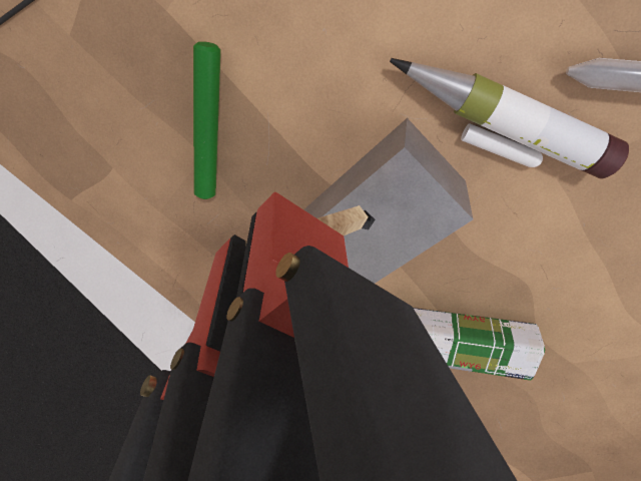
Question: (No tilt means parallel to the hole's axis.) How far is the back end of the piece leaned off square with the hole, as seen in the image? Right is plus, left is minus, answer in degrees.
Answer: -22°
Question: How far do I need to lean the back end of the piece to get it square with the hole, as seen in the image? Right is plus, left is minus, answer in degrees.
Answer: 22°
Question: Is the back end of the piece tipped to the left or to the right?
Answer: left
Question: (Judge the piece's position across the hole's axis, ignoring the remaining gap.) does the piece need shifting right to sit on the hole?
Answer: yes
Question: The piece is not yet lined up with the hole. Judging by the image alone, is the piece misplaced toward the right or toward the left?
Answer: Toward the left
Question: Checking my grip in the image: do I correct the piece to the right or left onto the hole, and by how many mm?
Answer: Right, 2.7 mm
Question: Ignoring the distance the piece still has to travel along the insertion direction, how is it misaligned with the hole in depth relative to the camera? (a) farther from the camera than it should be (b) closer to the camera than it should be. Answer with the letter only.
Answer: b
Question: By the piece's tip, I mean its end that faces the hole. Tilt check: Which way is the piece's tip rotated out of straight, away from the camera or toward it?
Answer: The tip is rotated 16° away from the camera.
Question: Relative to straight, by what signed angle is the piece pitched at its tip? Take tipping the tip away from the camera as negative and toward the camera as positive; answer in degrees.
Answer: -16°
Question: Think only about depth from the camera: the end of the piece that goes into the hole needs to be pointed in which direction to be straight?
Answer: Toward the camera
